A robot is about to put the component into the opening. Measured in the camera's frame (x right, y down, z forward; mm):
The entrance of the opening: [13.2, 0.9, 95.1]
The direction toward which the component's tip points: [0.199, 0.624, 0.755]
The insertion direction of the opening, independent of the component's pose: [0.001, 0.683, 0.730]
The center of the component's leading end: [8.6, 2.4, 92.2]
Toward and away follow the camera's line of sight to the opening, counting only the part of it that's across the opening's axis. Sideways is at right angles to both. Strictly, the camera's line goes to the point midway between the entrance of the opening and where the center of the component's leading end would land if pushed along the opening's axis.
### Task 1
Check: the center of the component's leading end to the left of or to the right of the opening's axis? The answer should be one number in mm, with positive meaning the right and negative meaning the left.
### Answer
-4.0

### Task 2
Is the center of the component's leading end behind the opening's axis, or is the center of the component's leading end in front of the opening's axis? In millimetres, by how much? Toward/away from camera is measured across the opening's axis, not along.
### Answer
In front, 3.9 mm

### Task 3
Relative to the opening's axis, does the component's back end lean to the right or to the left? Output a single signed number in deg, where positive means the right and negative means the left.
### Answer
-11

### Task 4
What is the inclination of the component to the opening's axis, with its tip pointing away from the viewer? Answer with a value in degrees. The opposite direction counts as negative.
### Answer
5
